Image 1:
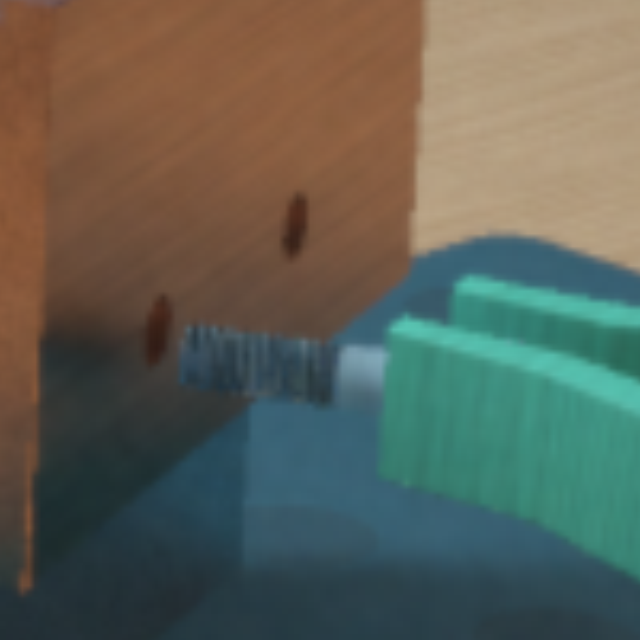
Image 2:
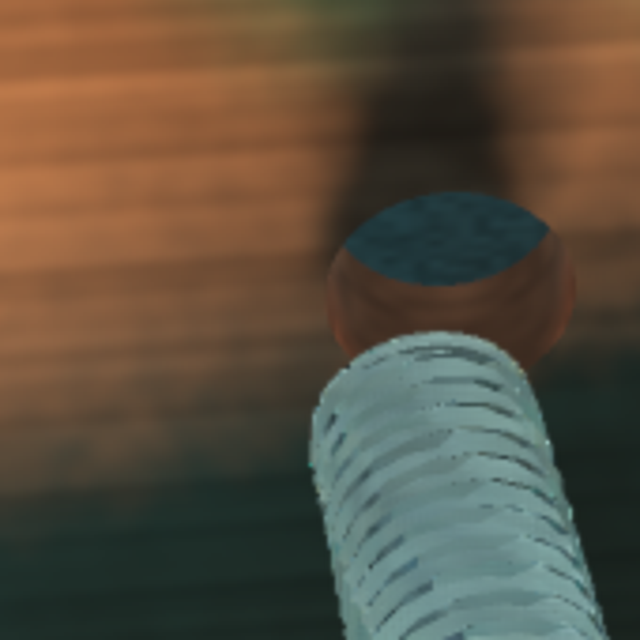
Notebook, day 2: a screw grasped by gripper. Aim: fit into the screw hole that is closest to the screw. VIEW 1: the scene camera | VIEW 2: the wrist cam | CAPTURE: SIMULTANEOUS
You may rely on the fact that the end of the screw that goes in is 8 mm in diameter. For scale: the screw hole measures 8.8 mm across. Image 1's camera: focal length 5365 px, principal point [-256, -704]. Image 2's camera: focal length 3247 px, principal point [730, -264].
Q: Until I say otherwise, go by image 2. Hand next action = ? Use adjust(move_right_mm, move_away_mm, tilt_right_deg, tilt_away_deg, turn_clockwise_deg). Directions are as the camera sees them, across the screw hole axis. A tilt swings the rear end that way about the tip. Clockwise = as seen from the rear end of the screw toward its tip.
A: adjust(1.3, -1.8, -7, 0, 0)
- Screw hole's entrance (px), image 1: [157, 330]
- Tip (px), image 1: [186, 354]
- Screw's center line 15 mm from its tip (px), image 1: [309, 372]
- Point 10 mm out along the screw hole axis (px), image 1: [235, 346]
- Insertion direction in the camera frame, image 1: [-0.89, -0.10, 0.44]
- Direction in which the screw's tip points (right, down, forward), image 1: [-0.94, -0.08, 0.32]
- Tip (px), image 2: [421, 418]
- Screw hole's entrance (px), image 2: [450, 294]
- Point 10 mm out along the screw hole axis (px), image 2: [464, 485]
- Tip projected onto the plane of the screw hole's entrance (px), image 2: [417, 337]
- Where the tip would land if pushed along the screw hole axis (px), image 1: [152, 348]

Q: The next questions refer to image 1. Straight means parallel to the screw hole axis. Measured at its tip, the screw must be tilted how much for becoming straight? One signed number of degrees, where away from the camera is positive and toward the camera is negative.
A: +7°

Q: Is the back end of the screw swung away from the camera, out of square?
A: Yes
